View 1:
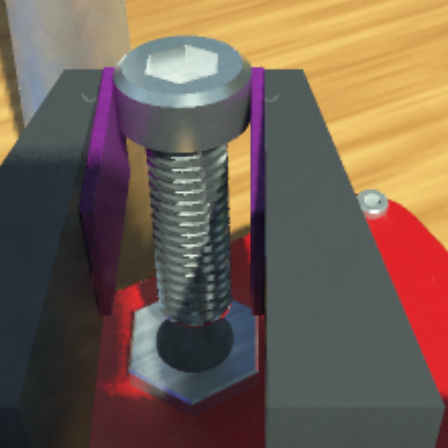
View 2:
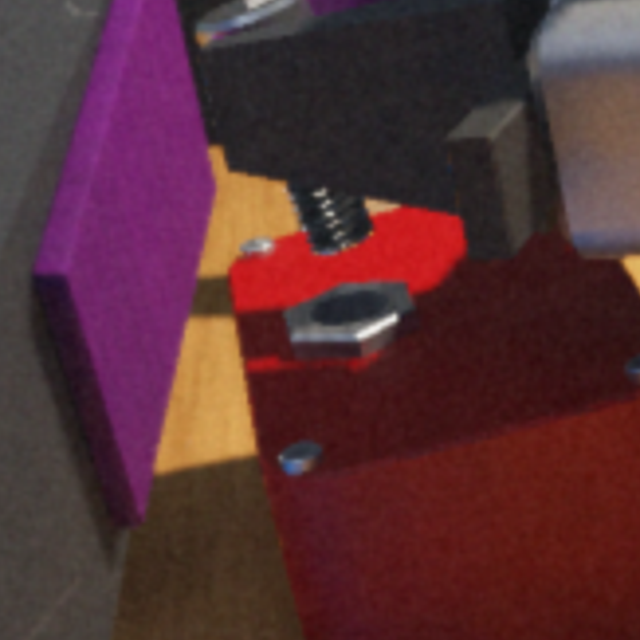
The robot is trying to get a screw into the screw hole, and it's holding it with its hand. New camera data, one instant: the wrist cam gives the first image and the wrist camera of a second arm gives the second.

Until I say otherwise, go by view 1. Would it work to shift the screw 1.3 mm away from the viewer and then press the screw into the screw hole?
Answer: Not yet. Tilt the screw's back end 10° toward the viewer, pivoting on its tip. Then make that move, and push it straight in.

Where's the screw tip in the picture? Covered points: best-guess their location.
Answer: [195, 302]

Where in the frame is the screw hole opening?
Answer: [194, 339]

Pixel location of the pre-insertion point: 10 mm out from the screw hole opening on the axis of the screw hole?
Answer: [191, 295]

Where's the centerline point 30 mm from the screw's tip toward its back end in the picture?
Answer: [184, 110]

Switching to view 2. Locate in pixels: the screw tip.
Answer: [344, 241]

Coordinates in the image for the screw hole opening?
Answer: [349, 307]

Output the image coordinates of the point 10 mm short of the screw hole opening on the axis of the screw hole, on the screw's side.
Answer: [334, 244]

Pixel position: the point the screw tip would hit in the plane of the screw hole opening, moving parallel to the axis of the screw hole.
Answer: [359, 305]

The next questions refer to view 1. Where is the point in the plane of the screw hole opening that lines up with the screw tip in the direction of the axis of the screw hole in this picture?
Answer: [198, 346]

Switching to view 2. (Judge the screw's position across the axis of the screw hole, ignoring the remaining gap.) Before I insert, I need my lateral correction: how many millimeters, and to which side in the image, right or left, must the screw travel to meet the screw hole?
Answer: 1.4 mm, left

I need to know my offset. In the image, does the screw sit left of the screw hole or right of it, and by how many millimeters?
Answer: Right of it, 1.4 mm
